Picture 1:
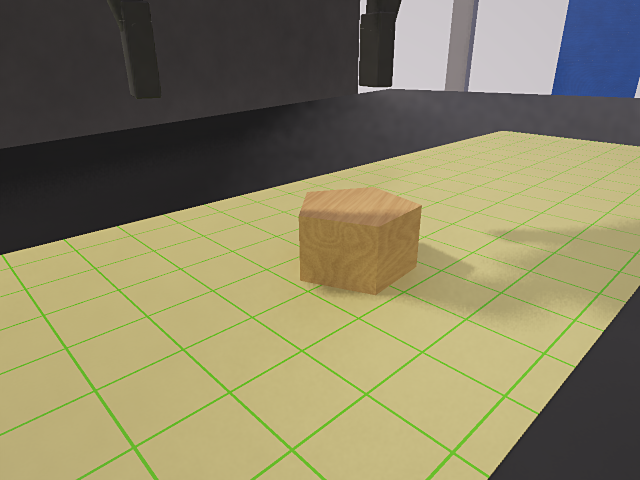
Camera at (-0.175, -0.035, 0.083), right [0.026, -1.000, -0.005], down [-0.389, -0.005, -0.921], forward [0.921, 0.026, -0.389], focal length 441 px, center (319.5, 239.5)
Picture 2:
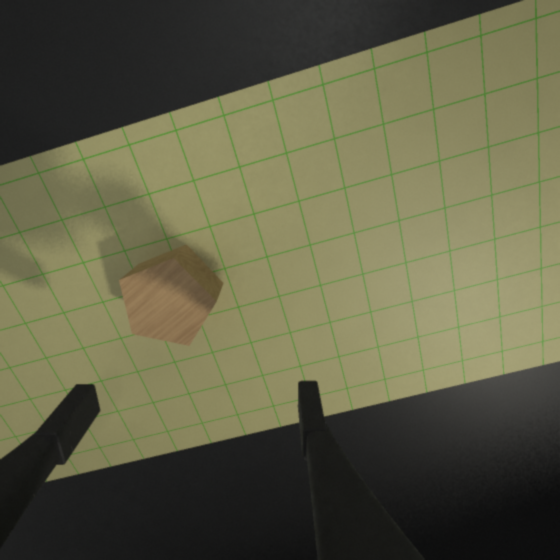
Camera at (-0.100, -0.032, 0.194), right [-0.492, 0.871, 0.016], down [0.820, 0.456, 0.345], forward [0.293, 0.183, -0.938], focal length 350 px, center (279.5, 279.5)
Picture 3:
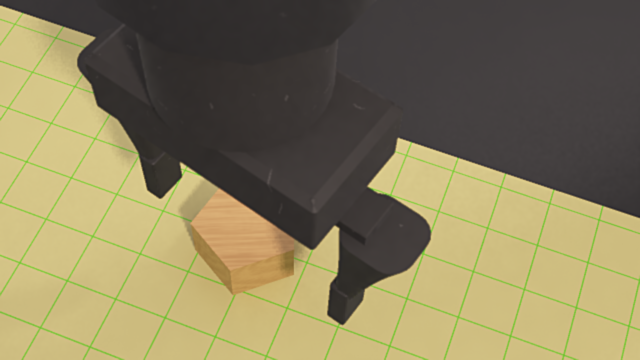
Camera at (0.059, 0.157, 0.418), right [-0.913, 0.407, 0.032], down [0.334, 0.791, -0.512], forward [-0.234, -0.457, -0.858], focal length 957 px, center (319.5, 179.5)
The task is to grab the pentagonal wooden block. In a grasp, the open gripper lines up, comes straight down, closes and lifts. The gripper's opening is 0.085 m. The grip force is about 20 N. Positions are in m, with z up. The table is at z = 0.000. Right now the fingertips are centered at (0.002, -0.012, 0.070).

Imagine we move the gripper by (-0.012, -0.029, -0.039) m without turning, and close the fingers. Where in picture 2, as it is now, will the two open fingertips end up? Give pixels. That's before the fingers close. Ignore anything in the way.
(86, 306) and (255, 304)

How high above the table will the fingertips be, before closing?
0.031 m

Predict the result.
The fingers miss it, and close on air.
